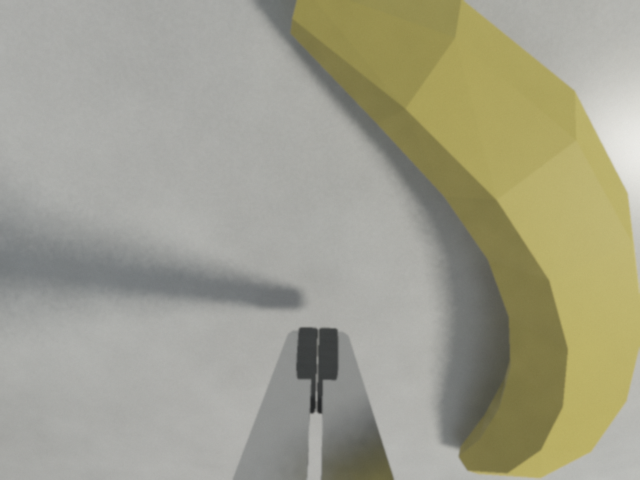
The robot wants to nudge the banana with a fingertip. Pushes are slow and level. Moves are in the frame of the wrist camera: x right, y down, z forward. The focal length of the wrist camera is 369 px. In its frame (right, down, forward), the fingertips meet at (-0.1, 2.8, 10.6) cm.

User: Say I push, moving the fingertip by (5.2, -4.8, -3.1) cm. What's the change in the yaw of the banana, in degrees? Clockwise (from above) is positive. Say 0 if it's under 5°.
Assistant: 24

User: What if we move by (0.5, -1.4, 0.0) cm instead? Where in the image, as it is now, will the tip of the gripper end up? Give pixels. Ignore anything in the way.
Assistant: (335, 289)

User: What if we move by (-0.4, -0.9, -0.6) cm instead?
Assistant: (303, 308)
